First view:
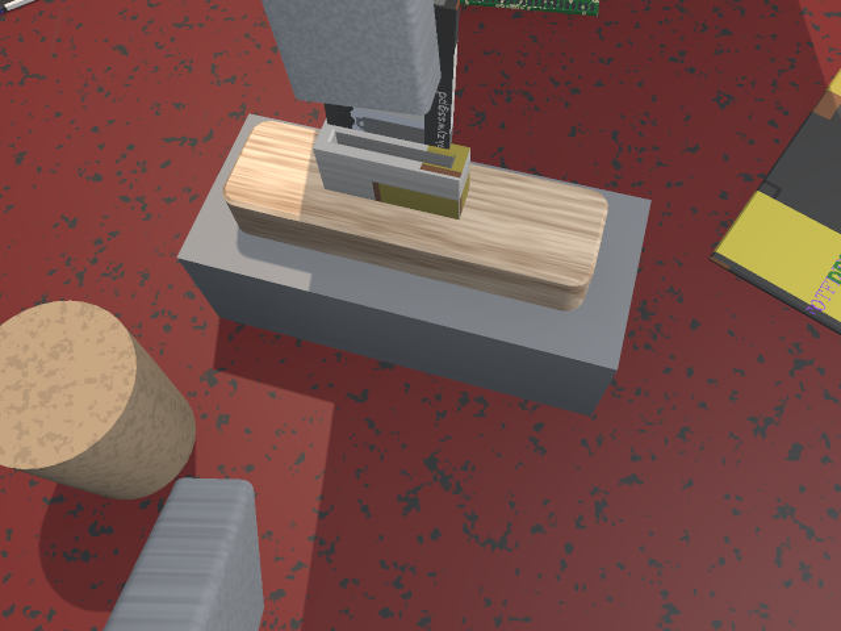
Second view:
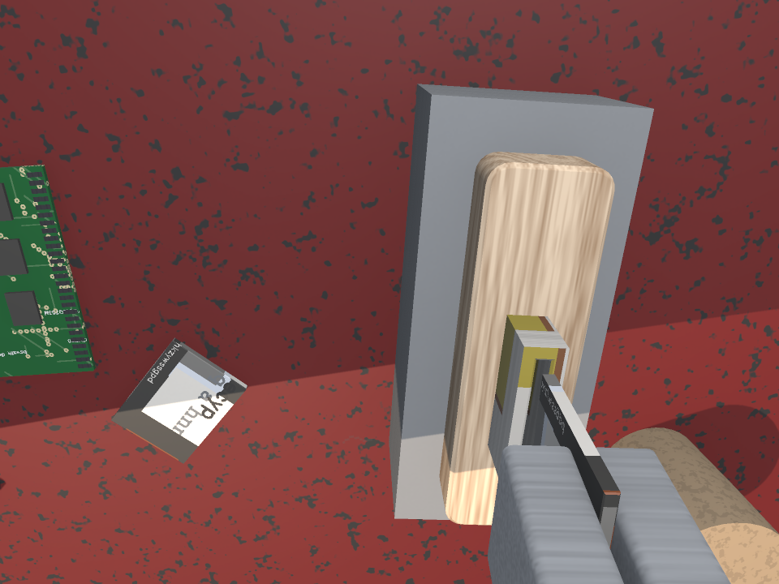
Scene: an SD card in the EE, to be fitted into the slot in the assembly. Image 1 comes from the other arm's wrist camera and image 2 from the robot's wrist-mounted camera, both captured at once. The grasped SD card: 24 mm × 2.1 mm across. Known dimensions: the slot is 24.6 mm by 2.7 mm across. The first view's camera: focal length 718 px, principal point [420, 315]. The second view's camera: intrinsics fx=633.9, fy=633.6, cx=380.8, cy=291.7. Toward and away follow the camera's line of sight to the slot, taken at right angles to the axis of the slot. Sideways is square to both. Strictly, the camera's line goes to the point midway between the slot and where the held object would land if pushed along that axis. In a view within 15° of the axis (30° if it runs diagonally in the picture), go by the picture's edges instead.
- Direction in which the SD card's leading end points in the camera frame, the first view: [0.00, 0.45, 0.90]
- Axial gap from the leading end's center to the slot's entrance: 4 mm
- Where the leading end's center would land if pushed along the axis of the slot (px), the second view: [533, 421]
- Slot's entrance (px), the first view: [391, 148]
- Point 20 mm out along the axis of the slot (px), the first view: [381, 73]
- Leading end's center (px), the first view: [389, 133]
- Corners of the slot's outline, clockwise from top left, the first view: [334, 130], [453, 155], [449, 166], [330, 140]
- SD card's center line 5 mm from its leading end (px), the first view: [388, 114]
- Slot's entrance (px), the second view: [533, 421]
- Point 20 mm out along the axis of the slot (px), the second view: [567, 494]
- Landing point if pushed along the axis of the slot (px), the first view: [391, 148]

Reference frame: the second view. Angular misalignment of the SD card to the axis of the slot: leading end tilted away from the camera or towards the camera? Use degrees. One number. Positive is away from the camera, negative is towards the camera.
3

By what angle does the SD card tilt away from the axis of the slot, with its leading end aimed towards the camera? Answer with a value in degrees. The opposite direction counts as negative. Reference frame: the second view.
-3

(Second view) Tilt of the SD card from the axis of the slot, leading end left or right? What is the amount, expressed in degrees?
Right, 1°
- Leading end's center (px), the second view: [540, 435]
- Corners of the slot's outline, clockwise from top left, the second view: [536, 360], [552, 361], [531, 477], [517, 476]
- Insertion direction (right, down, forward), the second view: [-0.03, -0.37, 0.93]
